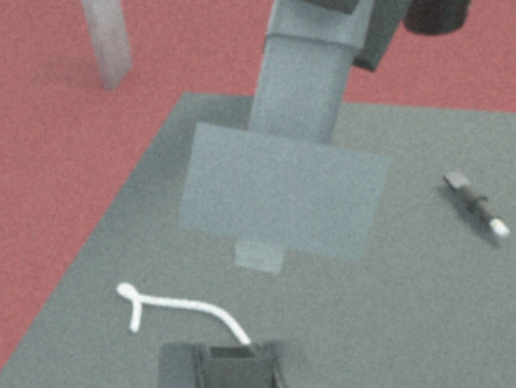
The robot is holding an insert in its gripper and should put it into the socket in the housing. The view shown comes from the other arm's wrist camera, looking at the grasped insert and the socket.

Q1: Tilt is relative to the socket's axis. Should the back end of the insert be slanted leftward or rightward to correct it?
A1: It should be slanted leftward.
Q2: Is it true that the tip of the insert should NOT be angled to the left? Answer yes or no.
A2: yes
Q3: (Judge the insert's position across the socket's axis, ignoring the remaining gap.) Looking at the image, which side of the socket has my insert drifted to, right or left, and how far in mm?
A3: Right, 6 mm
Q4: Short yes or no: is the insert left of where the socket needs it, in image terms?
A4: No
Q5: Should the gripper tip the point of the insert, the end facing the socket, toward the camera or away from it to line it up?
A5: Toward the camera
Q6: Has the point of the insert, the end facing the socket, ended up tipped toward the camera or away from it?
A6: Away from it
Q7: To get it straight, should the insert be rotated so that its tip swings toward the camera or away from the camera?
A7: Toward the camera
